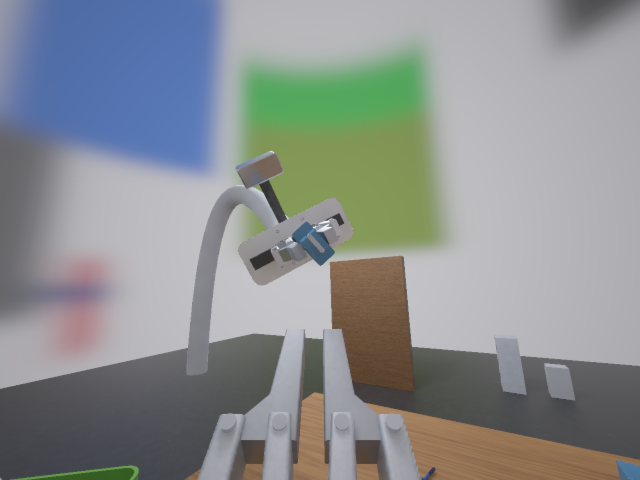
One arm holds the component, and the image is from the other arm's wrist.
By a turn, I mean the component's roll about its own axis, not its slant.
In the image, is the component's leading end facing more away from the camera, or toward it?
toward

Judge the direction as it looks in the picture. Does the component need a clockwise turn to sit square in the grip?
yes

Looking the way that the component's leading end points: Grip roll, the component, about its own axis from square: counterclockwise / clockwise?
clockwise
